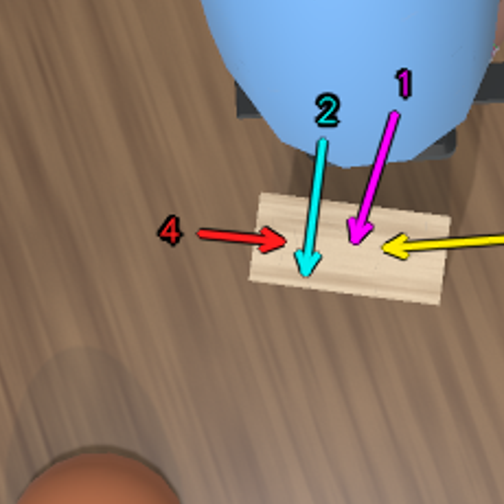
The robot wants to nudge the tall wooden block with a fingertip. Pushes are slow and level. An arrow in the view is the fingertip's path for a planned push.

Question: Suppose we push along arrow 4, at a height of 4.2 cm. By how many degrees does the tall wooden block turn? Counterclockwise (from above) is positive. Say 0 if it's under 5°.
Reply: 0
